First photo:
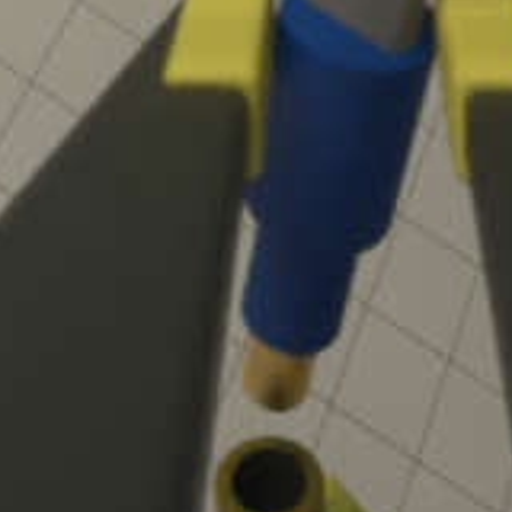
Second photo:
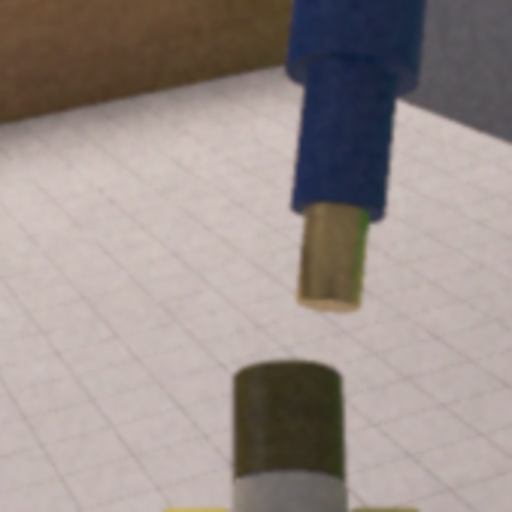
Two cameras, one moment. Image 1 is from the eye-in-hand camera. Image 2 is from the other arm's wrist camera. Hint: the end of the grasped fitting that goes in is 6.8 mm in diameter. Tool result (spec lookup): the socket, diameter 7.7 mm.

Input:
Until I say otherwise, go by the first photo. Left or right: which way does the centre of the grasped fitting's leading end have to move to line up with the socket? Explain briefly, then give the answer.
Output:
Tip at (274, 384), socket at (268, 481)
Gap along the axis ≈ 8.0 mm
Pushed straight in, it lands at (278, 440)
Its miss has a component of 12.4 px right
Scale that way ≈ 9.98 px/mm
Offset = 12.4 / 9.98 = 1.2 mm
=> Left
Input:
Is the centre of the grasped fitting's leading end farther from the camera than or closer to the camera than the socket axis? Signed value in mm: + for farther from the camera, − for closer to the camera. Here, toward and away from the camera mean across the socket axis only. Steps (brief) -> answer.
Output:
The first photo: tip at (274, 384), socket at (268, 481)
The second photo: tip at (327, 306), socket at (287, 375)
Let g be the gap along the axis, d the offset away from the first photo's camera, and s the offset to the right in the first photo
s ≈ 1.2 mm
In the first photo it looks 8.5 mm out along the axis: 0.61 g + 0.79 d = 8.5
In the second photo it looks 7.0 mm out along the axis: 0.95 g - 0.21 d + 0.23 s = 7.0
Solving: g = 8.1 mm, d = 4.5 mm
=> 4.5
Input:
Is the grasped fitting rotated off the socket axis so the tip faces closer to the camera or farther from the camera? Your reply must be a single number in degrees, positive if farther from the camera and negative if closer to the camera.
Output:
1
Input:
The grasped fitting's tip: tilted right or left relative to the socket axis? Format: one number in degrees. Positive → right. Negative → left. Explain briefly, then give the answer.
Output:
Tip at (274, 384)
30 mm back along its center line: (327, 155)
If it were straight, that would be at (258, 149)
The difference has a component of 68.3 px right
At about 10.95 px/mm, that's 68.3 / 10.95 = 6.2 mm
Its rear end leans asin(6.2 / 30) = 12° that way, so its tip points left
=> -12
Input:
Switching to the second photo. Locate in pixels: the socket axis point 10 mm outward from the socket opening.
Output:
(285, 280)
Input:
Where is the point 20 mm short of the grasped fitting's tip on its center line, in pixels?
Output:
(347, 120)
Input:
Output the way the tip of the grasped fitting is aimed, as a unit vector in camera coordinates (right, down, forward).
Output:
[-0.13, 0.96, -0.24]
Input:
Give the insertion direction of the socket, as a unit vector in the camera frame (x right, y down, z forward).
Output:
[-0.01, 0.91, -0.41]
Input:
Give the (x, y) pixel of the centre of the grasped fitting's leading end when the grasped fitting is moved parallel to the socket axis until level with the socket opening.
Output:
(329, 381)
